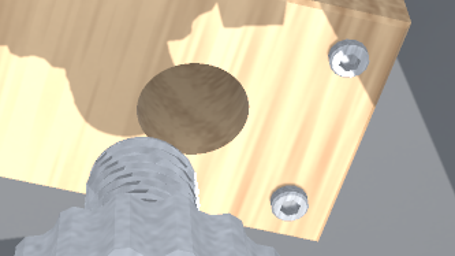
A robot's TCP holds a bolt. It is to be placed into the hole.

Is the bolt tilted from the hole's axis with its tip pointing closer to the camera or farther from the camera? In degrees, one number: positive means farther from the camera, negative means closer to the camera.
13
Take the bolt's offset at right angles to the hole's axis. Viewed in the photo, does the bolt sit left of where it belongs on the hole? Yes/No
Yes
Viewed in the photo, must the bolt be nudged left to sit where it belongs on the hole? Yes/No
No
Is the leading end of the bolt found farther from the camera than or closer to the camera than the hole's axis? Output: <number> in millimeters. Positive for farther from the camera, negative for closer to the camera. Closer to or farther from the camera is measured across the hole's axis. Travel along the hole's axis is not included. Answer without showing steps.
2
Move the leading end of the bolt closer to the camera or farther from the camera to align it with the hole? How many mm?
2 mm closer
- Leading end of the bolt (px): (141, 185)
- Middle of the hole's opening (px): (192, 109)
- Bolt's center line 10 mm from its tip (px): (142, 231)
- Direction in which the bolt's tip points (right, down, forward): [0.01, -0.25, 0.97]
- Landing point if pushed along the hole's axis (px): (140, 126)
